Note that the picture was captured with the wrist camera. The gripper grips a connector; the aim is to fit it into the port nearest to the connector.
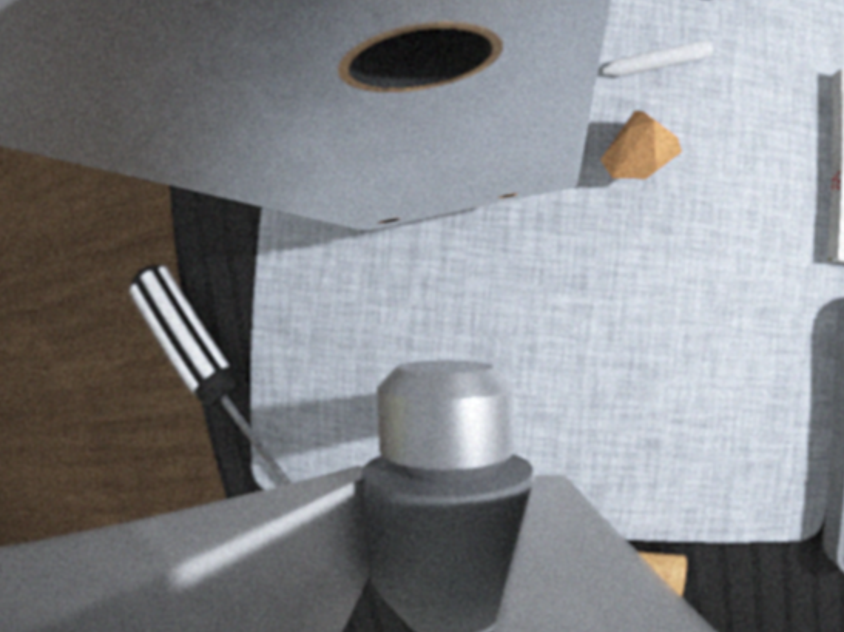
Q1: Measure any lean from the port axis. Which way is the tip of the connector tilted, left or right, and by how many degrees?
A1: Right, 11 degrees
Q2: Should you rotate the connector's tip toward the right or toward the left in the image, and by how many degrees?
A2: Toward the left, 11°
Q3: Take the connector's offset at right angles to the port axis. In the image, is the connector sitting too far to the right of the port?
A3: No
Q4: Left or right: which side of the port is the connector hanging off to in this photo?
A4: left
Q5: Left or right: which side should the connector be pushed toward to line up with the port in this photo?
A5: right
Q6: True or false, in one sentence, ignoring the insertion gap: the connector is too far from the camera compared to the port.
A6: True, it is too far from the camera.
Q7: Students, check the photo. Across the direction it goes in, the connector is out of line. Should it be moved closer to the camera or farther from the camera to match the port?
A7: Closer
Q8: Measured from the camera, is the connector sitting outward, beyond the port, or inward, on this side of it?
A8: Outward
